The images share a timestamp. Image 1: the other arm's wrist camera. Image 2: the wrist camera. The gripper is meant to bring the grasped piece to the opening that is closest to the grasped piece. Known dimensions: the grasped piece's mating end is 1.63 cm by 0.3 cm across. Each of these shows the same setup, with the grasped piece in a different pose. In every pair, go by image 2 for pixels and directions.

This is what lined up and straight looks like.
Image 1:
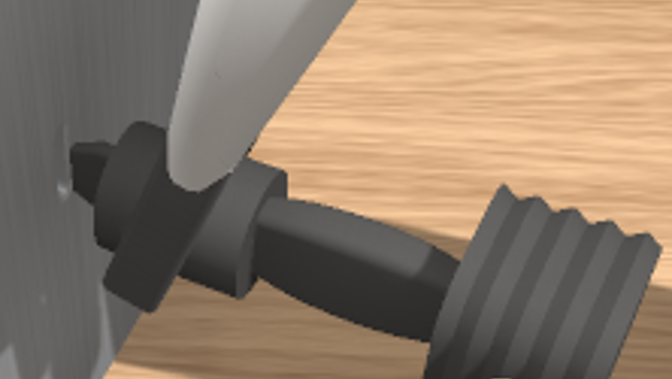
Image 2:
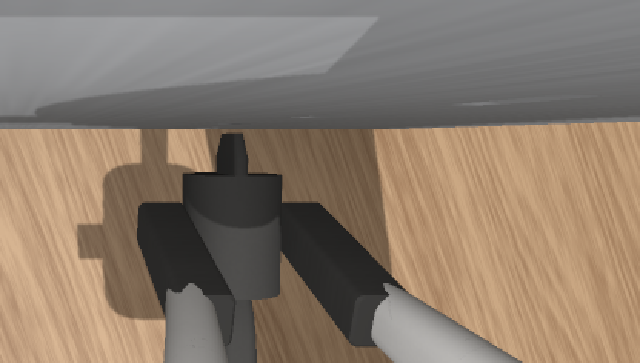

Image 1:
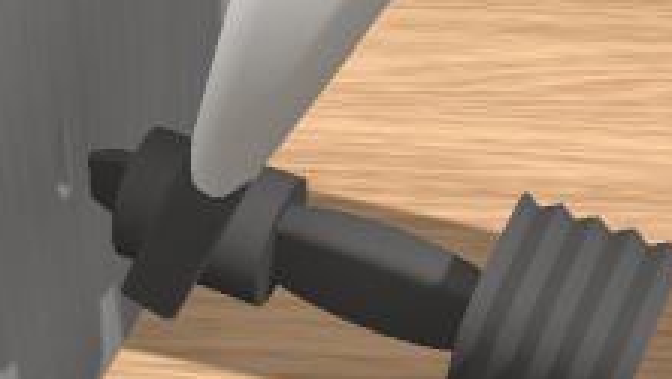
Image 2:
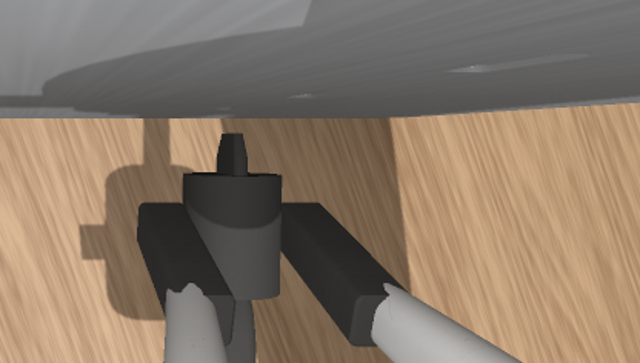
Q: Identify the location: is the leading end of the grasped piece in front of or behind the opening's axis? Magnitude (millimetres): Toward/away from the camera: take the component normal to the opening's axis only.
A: 0.0 mm

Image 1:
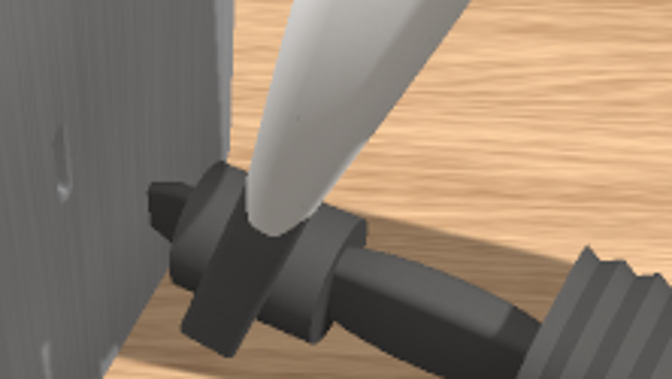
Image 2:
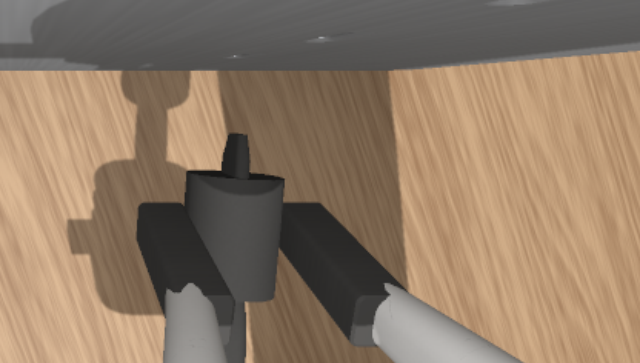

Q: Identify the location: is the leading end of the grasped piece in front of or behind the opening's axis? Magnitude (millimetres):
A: behind, 2.5 mm

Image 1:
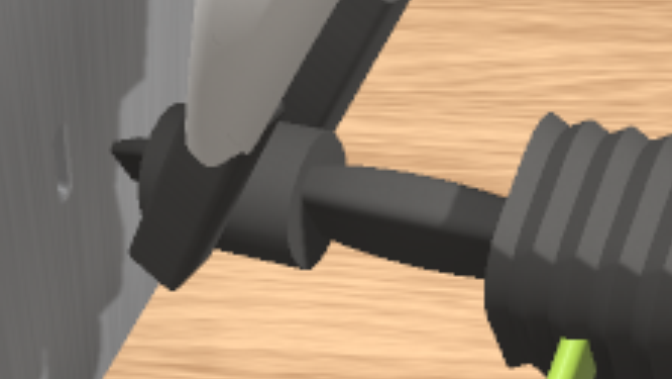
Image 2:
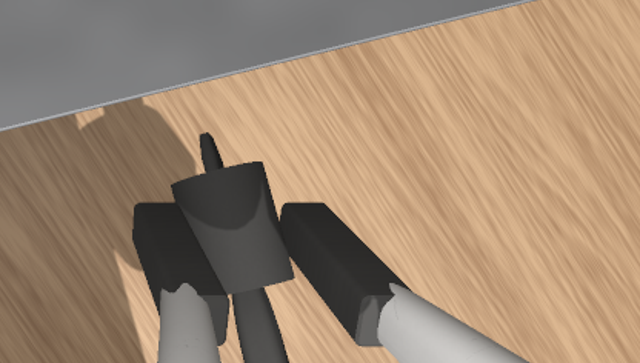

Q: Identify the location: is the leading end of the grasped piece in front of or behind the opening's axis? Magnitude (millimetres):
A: in front, 6.3 mm

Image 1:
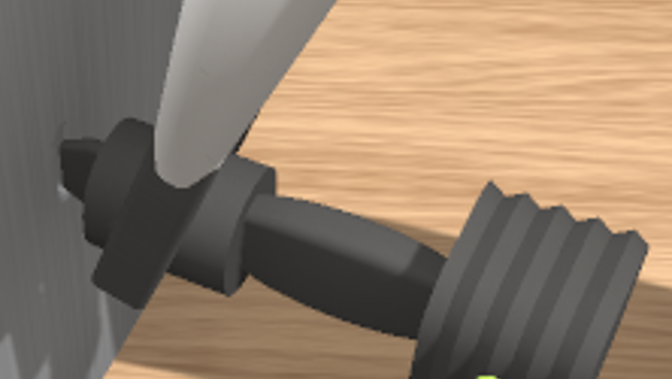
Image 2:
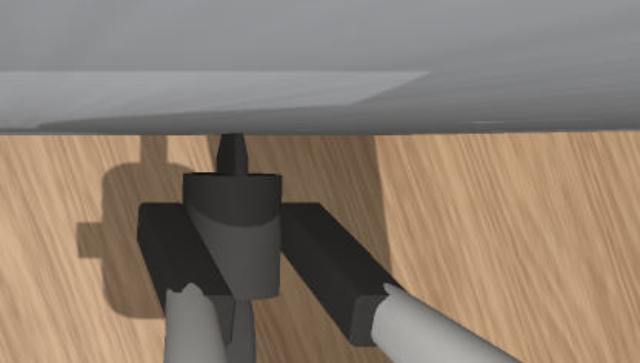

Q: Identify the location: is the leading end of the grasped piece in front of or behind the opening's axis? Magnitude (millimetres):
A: 0.0 mm

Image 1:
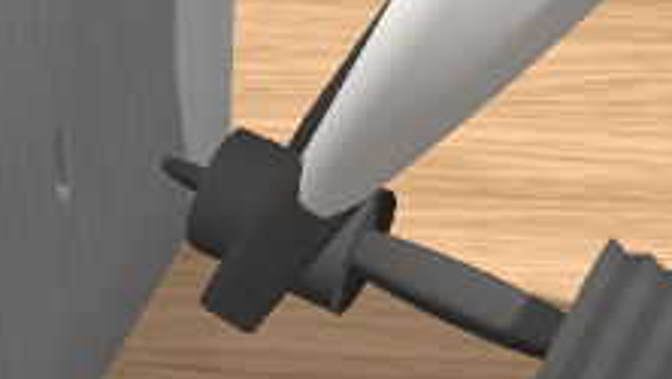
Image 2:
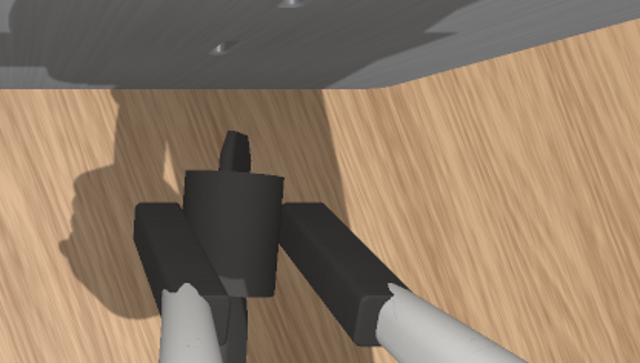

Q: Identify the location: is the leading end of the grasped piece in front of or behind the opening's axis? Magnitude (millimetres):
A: in front, 7.2 mm
